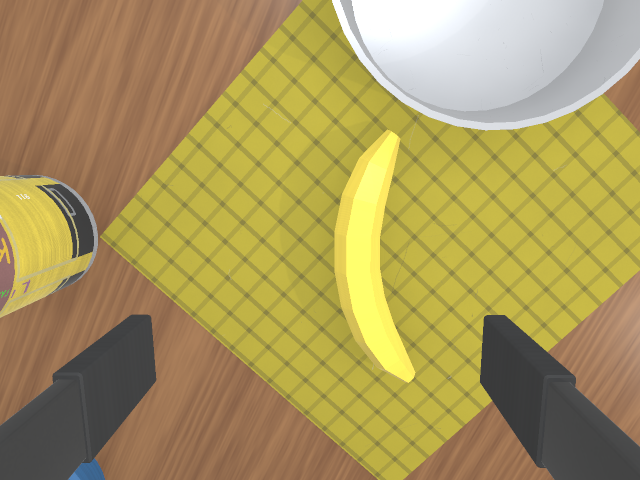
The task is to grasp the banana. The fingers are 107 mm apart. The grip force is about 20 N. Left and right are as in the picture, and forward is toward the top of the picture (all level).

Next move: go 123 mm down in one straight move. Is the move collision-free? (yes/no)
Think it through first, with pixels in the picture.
Path of the gripper's tip: (316, 349) to (323, 263)
Height above the table: 132 mm to 9 mm
Nothing is in the way.
Answer: yes
